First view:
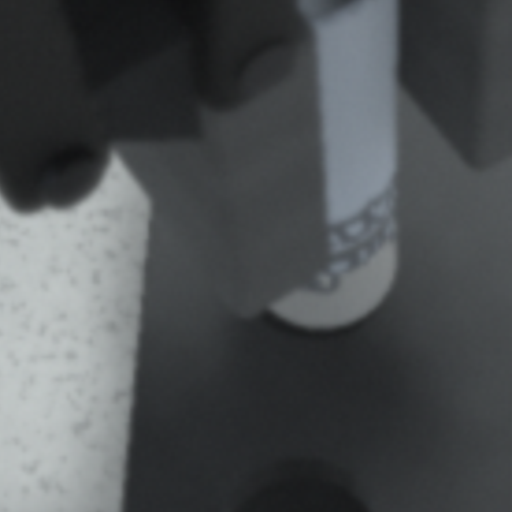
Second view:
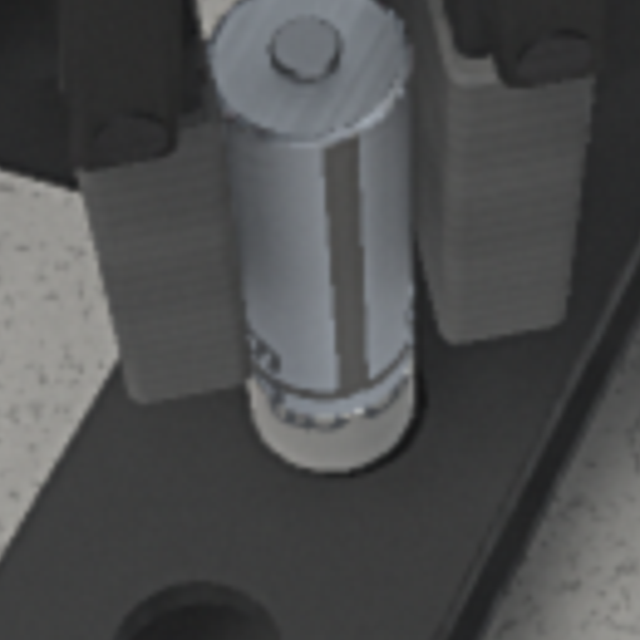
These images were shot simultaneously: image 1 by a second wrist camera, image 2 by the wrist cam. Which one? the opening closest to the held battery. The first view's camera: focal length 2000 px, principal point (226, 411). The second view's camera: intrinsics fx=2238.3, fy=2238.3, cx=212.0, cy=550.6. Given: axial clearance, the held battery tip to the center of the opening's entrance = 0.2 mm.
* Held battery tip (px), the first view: (323, 265)
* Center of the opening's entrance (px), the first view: (315, 269)
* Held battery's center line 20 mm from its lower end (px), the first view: (316, 157)
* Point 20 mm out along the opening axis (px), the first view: (307, 163)
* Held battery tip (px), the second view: (332, 400)
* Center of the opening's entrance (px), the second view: (341, 400)
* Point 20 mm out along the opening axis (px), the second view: (335, 283)
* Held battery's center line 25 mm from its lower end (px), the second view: (321, 250)
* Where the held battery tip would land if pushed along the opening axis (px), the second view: (332, 401)
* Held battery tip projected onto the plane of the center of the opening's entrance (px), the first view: (323, 265)
